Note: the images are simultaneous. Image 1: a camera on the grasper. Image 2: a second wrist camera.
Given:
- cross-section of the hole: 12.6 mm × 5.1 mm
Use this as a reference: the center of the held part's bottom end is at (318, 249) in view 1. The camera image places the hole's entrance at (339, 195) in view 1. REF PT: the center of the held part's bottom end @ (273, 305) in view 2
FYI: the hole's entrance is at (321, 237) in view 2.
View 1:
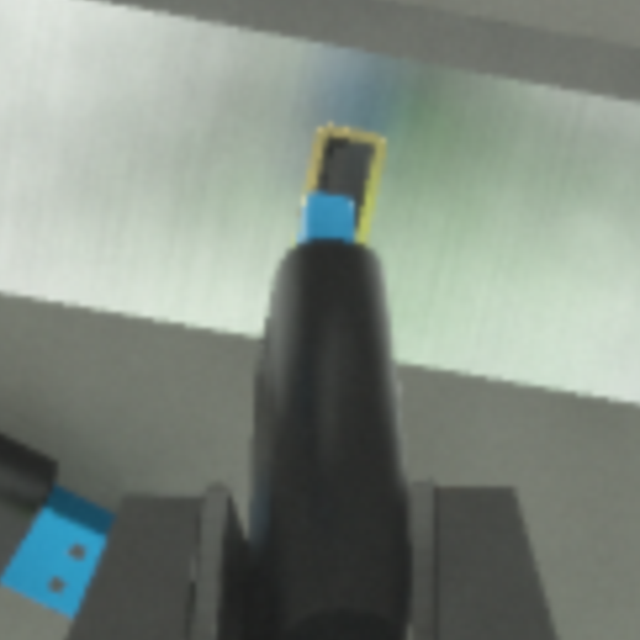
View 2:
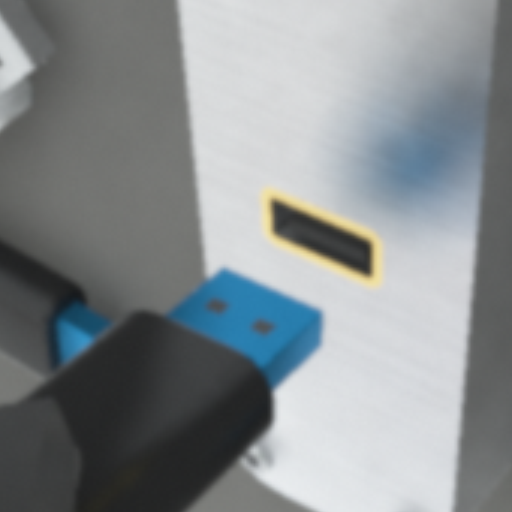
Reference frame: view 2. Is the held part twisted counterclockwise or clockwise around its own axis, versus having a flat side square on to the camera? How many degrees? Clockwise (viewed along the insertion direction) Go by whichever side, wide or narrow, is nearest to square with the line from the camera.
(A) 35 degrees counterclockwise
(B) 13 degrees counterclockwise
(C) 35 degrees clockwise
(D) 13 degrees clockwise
A
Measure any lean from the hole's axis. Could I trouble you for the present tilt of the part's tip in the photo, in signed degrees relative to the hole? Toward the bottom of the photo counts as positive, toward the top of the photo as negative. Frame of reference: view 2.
+2°
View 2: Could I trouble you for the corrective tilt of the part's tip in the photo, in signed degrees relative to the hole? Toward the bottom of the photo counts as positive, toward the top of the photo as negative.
-2°
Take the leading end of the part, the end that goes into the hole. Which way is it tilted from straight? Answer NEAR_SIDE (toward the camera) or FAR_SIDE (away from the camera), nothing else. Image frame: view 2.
FAR_SIDE
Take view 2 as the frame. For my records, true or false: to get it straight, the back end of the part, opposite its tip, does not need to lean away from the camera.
False
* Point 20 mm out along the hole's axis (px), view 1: (325, 302)
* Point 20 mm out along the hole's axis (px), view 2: (200, 354)
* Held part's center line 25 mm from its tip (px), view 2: (113, 447)
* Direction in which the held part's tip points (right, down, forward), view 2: [0.54, -0.61, 0.57]
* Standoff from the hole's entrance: 9.7 mm
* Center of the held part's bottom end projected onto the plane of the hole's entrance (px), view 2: (329, 251)
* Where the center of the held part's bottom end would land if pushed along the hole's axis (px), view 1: (325, 201)
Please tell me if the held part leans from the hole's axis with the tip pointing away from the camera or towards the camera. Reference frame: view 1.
Towards
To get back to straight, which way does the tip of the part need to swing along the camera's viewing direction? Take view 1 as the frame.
Away from the camera
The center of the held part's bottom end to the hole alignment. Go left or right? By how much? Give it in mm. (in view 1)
Right, 1.3 mm
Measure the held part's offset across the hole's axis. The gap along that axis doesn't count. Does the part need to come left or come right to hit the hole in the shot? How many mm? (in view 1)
Right, 1.3 mm
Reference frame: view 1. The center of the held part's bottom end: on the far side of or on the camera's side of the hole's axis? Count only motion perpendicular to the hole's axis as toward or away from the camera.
Far side
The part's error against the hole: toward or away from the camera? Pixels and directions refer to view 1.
Away
